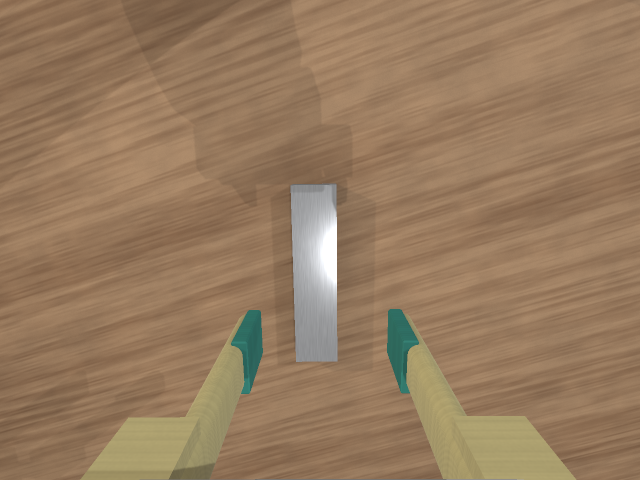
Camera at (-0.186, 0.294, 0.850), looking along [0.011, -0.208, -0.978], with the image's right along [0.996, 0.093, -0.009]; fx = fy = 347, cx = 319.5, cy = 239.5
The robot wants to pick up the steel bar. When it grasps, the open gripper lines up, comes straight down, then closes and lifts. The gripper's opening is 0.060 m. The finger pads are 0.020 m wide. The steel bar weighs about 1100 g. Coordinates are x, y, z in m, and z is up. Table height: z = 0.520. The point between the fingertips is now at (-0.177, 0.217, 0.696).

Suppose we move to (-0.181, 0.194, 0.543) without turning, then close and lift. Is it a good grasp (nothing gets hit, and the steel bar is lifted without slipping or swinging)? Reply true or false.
false
